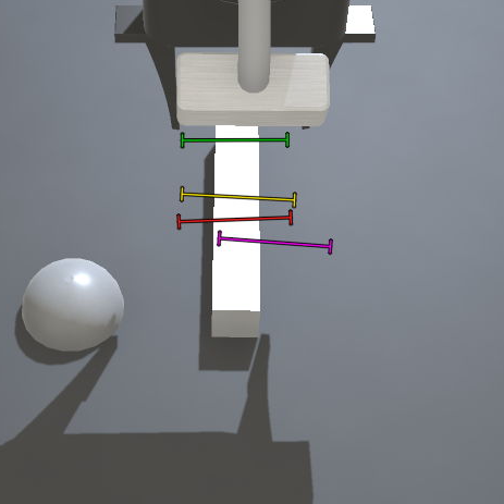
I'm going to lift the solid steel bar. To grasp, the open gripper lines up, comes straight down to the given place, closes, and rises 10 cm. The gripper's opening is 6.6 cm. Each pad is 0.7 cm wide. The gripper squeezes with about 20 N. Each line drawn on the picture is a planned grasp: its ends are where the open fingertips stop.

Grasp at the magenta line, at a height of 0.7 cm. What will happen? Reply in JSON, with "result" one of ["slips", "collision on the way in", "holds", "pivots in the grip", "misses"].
{"result": "collision on the way in"}
